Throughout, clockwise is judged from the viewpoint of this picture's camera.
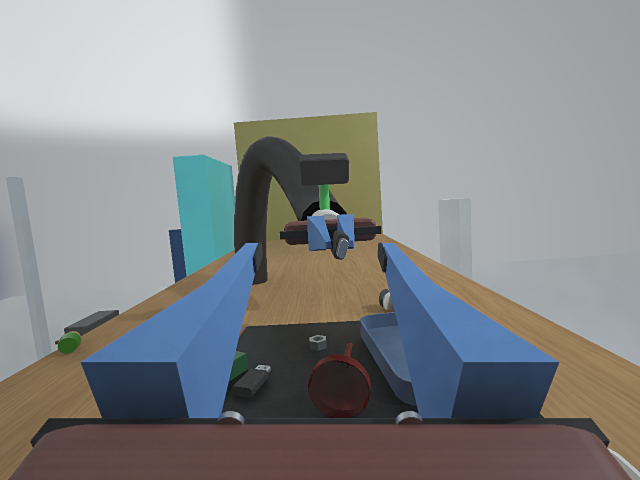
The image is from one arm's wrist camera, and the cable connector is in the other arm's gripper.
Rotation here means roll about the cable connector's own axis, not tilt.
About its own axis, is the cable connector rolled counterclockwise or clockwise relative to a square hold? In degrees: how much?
clockwise, 16 degrees
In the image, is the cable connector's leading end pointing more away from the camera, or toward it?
toward
